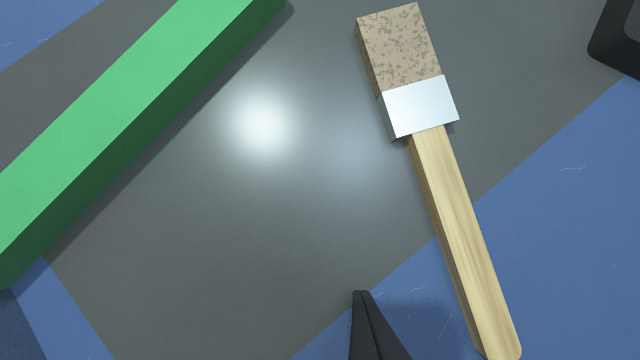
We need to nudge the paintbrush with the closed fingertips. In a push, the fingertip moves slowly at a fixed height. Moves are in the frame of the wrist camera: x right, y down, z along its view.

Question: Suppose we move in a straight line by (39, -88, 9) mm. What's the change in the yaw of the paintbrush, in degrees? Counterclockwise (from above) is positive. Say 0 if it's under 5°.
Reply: 0
